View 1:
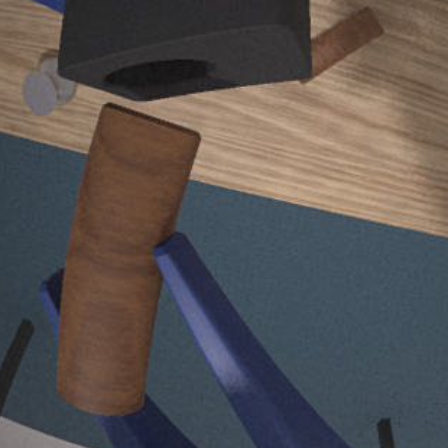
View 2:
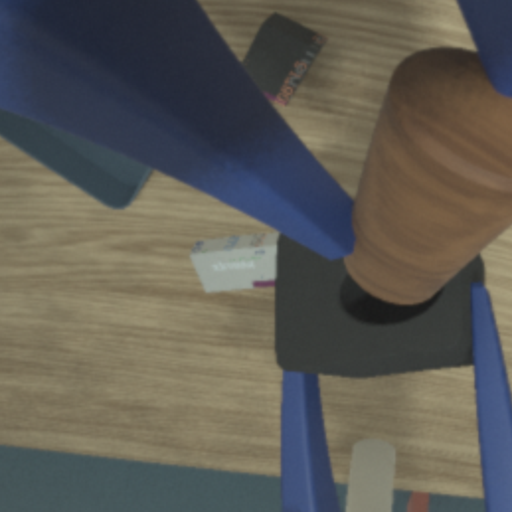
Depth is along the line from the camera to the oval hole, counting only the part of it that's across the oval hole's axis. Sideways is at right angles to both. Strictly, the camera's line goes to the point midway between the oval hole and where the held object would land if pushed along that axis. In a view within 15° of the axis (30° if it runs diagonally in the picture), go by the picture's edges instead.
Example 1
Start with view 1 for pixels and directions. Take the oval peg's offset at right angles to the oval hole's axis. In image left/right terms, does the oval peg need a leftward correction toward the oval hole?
No
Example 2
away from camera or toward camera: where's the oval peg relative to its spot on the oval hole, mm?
away from camera, 3 mm
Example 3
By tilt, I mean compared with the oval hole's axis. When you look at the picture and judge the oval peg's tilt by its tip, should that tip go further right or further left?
The tip should go further left.
